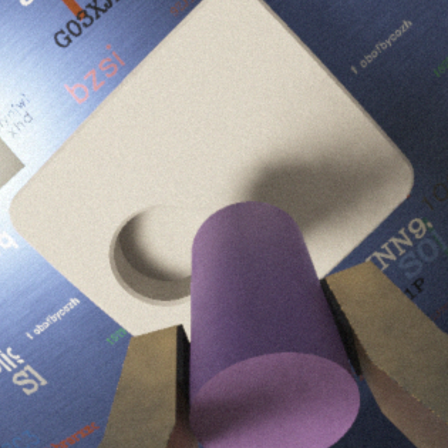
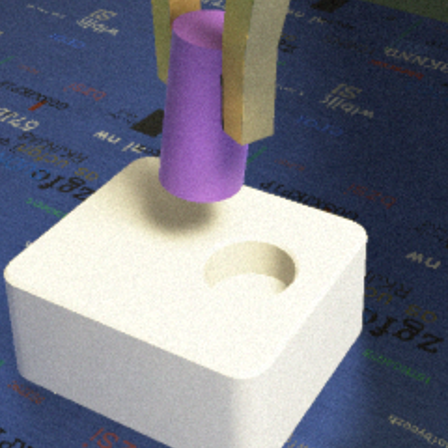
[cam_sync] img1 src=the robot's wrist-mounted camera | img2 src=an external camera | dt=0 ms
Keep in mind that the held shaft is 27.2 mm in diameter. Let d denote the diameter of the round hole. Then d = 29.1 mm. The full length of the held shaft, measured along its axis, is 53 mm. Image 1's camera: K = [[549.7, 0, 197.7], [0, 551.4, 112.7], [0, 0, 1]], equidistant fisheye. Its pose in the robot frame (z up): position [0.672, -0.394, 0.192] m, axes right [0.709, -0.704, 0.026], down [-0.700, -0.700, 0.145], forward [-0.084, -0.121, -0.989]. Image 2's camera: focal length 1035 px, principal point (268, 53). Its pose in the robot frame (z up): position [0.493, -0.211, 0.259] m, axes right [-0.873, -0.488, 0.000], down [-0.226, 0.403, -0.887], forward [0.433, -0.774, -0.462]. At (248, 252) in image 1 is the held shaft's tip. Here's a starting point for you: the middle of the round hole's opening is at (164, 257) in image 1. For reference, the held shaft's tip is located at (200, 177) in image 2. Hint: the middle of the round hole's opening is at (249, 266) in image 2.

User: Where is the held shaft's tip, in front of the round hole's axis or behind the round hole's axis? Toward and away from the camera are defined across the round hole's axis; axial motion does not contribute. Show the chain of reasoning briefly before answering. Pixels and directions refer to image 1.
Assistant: Image 1: tip at (248, 252), round hole at (164, 257)
Image 2: tip at (200, 177), round hole at (249, 266)
Let g be the gap along the axis, d the offset away from image 1's camera, and s the offset to the right in image 1
s ≈ 21.6 mm
In image 1 it looks -2.6 mm out along the axis: 0.4 g + 0.9 d - 0.16 s = -2.6
In image 2 it looks 28.0 mm out along the axis: 0.78 g + 0.21 d + 0.6 s = 28.0
Solving: g = 21.6 mm, d = -8.7 mm
=> in front

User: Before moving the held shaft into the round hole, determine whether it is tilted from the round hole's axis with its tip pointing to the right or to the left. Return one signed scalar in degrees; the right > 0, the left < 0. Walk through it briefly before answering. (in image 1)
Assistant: Tip at (248, 252)
50 mm back along its center line: (273, 402)
If it were straight, that would be at (282, 373)
The difference has a component of 9.4 px to the left
At about 6.25 px/mm, that's 9.4 / 6.25 = 1.5 mm
Its back end leans asin(1.5 / 50) = 2° that way, so its tip points to the right
=> 2

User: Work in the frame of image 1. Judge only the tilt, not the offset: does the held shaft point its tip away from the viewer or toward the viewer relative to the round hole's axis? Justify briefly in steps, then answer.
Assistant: If it were straight, the held shaft would be seen about 24° from end-on
It's seen about 31° from end-on
Its back end leans 31 - 24 = 7° away from the viewer, so its tip points toward the viewer
=> toward
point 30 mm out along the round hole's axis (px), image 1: (160, 308)
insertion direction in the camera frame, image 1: [-0.03, -0.15, 0.99]
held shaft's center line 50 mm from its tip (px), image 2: (217, 38)
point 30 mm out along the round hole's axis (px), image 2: (249, 187)
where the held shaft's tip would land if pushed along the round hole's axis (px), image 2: (202, 232)
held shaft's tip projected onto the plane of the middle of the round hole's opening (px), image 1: (239, 222)
